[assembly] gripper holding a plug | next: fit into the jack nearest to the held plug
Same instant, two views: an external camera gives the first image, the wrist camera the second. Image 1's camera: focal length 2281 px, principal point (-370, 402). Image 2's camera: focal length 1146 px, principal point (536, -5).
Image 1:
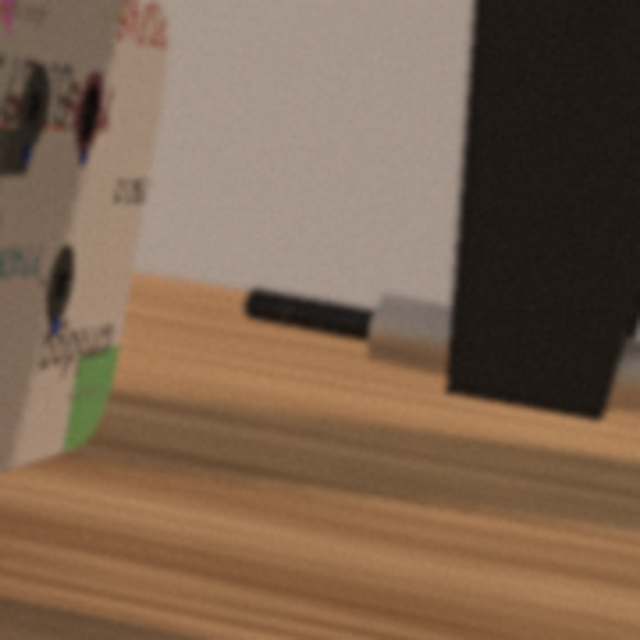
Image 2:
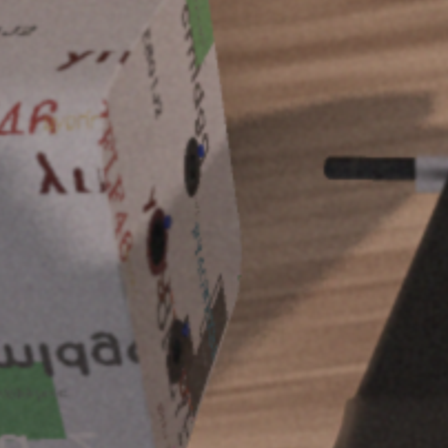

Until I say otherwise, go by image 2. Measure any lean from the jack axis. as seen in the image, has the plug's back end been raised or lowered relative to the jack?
it's been lowered.
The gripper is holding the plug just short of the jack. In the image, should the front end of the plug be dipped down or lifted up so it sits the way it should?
down
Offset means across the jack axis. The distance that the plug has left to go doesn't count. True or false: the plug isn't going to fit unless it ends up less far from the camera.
False
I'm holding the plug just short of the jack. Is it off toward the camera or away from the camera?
It's off toward the camera.
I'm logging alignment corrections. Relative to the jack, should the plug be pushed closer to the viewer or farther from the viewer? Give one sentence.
It should be pushed farther from the viewer.
